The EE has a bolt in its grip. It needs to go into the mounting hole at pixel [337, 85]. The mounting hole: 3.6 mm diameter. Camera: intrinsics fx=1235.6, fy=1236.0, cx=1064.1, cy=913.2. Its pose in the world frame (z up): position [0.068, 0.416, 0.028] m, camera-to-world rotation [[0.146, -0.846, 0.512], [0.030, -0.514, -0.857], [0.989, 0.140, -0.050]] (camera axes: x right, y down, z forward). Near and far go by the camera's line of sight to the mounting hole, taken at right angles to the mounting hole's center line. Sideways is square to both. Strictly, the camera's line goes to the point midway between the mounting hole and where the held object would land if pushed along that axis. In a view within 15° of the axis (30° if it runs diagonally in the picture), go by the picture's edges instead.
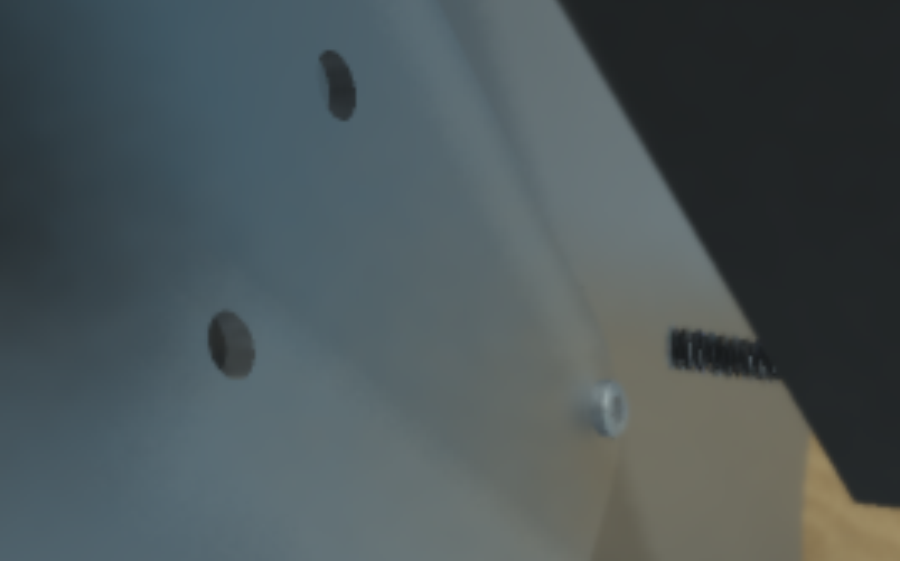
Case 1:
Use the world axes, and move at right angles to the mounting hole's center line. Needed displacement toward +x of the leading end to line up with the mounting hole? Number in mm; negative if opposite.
0.9
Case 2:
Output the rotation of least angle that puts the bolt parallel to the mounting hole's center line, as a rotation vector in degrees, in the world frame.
[-9, -8, 0]
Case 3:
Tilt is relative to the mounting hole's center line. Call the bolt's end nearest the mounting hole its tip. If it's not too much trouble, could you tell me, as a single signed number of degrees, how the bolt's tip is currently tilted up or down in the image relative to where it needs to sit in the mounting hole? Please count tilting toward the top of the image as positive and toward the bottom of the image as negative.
+2.8°
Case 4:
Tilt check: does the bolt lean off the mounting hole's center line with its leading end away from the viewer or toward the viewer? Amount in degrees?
Toward, 11.5 degrees
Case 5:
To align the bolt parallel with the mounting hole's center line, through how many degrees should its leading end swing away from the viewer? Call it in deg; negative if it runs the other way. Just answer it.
11.5
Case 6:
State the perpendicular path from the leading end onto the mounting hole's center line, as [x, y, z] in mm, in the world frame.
[0.9, 14.5, 0.0]
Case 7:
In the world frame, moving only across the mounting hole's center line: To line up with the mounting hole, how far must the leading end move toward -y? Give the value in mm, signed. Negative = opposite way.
-14.5
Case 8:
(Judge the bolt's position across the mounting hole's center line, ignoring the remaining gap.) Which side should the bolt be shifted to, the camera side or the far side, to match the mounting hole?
The camera side, 7.0 mm.
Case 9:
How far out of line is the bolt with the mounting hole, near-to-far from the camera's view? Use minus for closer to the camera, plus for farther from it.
+7.0 mm
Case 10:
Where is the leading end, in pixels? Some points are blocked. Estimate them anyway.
[669, 347]
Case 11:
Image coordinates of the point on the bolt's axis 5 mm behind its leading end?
[743, 358]
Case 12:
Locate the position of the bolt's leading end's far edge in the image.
[673, 345]
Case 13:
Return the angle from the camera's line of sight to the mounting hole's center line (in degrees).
57.2 degrees
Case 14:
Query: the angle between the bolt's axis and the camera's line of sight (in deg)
79.7 degrees
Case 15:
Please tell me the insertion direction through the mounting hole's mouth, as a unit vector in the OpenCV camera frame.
[-0.99, -0.14, 0.05]
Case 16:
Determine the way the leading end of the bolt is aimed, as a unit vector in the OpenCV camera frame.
[-0.98, -0.09, -0.15]
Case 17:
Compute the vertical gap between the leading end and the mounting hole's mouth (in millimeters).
17.2 mm
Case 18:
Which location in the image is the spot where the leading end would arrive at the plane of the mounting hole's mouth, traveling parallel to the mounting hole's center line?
[429, 318]
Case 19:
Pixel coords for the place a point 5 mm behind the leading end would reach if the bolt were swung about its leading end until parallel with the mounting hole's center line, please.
[740, 355]
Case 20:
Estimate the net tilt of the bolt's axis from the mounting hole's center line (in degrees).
11.9 degrees
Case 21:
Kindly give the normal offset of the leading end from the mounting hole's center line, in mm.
14.5 mm
